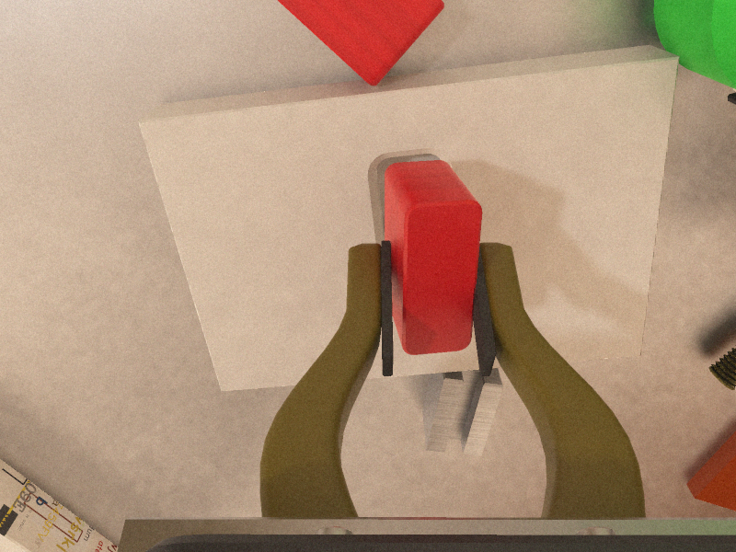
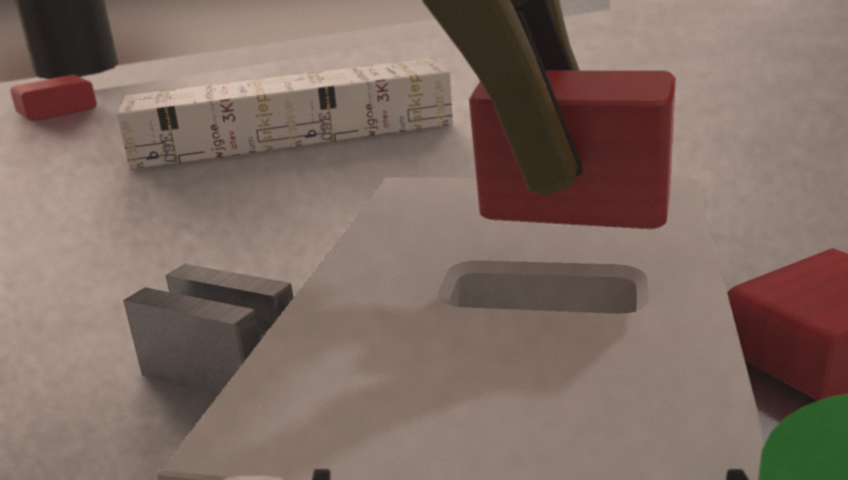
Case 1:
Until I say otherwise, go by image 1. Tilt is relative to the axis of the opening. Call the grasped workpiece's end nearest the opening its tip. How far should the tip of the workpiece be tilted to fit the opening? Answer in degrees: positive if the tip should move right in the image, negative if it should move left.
+8.4°
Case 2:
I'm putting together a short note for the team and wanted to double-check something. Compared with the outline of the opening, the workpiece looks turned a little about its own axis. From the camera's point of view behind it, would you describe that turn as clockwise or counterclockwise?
Clockwise
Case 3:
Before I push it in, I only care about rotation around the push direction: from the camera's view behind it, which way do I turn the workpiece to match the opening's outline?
Counterclockwise
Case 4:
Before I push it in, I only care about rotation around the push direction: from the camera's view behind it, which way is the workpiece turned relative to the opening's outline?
Clockwise
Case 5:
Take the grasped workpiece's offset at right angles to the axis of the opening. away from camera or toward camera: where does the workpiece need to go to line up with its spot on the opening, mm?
away from camera, 6.1 mm
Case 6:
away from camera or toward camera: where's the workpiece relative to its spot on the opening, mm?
toward camera, 6.1 mm
